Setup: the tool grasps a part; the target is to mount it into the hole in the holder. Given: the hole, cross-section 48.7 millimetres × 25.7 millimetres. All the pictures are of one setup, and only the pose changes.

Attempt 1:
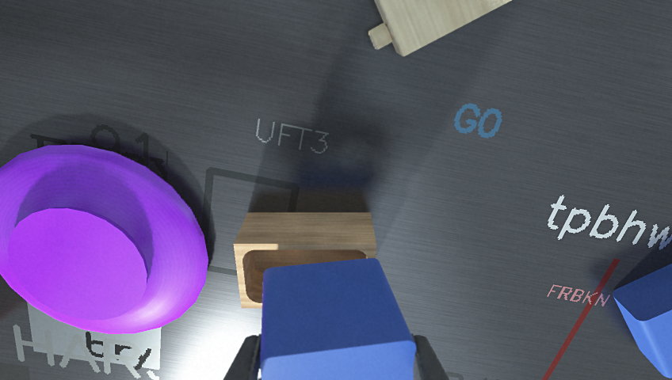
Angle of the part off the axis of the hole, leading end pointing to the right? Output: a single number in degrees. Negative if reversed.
-8
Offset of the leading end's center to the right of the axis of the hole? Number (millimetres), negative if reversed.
+6.8
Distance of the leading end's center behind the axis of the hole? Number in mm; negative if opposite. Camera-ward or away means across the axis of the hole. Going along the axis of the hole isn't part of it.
-0.7
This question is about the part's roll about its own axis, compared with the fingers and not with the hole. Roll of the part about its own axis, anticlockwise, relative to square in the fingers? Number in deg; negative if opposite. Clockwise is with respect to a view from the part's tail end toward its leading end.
+1
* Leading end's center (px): (323, 285)
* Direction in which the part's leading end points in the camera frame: [-0.15, -0.40, 0.90]

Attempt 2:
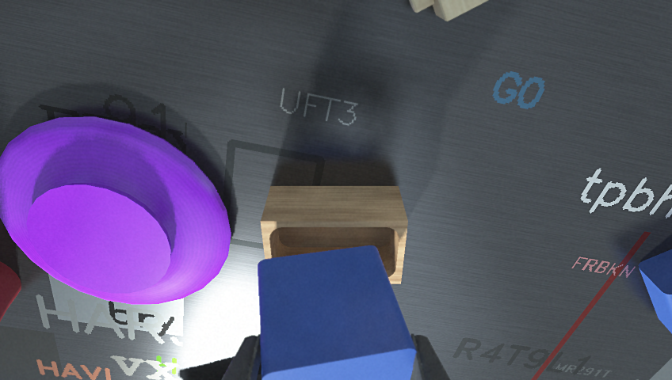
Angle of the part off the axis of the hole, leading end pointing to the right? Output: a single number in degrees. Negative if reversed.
-11
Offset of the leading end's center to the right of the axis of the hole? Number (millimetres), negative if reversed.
-5.6
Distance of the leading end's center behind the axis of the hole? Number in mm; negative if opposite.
+2.8
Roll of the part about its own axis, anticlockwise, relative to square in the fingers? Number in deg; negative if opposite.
-1
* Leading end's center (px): (319, 271)
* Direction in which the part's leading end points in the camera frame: [-0.19, -0.59, 0.79]

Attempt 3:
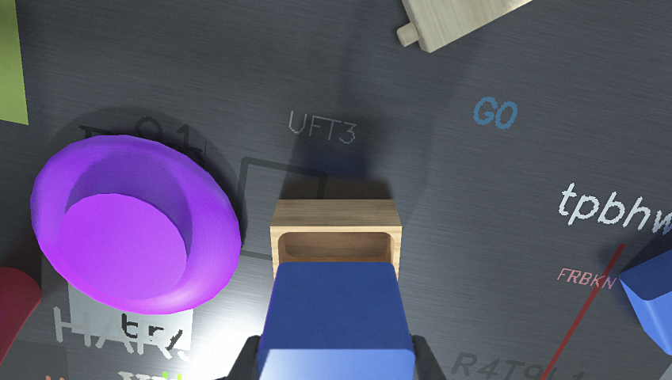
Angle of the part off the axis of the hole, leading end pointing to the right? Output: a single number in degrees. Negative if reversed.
0
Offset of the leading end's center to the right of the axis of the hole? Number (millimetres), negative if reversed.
0.0
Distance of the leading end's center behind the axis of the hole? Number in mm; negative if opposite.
0.0
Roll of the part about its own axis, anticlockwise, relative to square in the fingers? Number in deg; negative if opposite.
0
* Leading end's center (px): (335, 284)
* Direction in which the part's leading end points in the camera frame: [0.00, -0.41, 0.91]

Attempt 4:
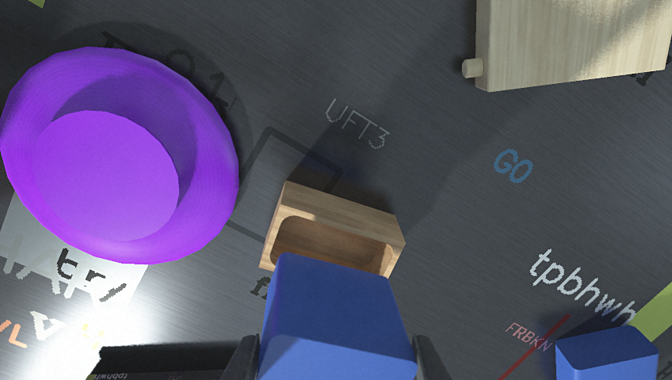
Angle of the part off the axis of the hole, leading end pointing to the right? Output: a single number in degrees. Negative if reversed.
-2
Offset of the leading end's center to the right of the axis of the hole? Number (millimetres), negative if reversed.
-1.7
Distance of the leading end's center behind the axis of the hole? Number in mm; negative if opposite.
+4.0
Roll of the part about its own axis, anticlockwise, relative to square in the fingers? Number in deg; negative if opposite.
-19
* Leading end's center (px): (328, 286)
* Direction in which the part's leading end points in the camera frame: [-0.08, -0.38, 0.92]

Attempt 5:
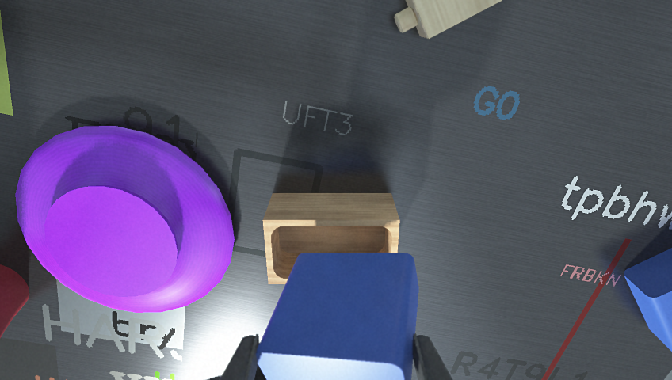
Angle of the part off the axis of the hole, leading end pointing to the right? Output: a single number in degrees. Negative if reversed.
+14
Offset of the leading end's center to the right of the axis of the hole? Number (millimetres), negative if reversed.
+9.8
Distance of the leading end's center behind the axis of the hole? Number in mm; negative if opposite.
-0.7
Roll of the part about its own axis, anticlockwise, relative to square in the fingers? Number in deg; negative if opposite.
+13
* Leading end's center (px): (357, 273)
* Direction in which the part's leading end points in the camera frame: [0.23, -0.57, 0.79]

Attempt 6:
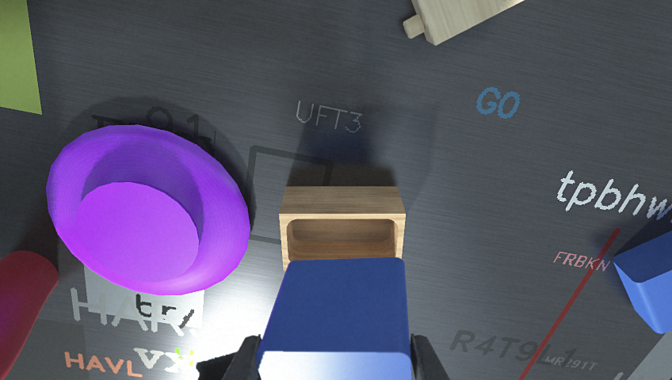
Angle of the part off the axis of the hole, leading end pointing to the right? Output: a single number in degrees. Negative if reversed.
+7
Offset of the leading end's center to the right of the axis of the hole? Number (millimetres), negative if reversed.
+1.5
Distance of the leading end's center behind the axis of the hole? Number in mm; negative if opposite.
-1.8
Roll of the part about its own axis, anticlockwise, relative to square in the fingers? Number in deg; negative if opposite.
+8
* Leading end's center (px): (347, 281)
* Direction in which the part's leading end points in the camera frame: [0.12, -0.46, 0.88]
